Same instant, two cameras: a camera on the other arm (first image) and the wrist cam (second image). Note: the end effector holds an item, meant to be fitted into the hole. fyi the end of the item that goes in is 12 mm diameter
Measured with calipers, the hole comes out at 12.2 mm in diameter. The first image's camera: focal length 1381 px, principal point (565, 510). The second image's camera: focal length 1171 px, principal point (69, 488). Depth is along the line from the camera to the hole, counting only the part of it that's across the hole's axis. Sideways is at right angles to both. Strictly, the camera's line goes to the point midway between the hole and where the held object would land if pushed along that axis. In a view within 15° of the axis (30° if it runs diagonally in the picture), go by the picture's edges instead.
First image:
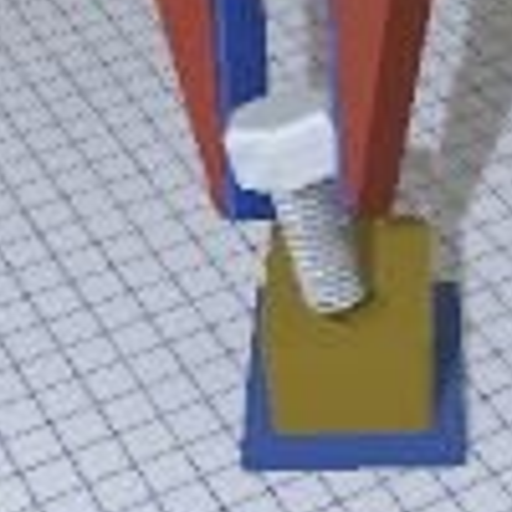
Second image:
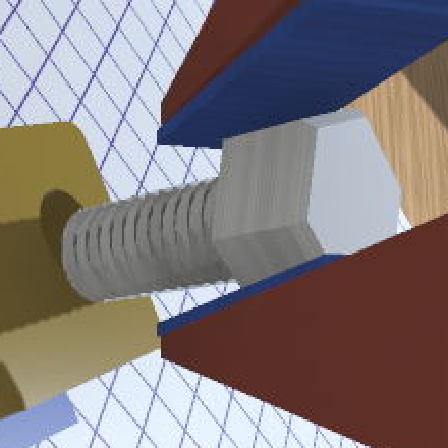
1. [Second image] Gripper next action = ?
Swing the item's rear end 10° toward the top of the picture and 13° away from the viewer, pivoting on its tip. Move the item 3 mm toward the top of the picture. Then guide it straight in.
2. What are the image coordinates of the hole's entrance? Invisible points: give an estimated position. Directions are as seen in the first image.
(354, 303)
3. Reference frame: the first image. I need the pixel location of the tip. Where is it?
(336, 295)
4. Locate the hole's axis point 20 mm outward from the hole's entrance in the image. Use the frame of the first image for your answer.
(347, 217)
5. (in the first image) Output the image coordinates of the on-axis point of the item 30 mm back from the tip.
(289, 148)
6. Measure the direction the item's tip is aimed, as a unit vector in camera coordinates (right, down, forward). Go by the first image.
[0.17, 0.77, 0.62]
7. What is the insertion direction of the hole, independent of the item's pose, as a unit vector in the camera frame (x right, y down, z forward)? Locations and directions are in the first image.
[-0.05, 0.65, 0.76]
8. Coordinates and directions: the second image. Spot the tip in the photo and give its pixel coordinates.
(92, 255)
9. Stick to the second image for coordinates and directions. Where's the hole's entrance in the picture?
(72, 236)
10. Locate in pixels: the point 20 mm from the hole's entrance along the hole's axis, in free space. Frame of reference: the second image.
(206, 168)
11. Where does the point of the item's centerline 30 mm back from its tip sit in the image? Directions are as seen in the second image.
(297, 216)
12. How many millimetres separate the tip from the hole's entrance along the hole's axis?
2 mm
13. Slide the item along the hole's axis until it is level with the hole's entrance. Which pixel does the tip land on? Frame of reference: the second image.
(81, 261)
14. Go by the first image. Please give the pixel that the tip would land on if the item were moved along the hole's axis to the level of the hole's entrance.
(337, 302)
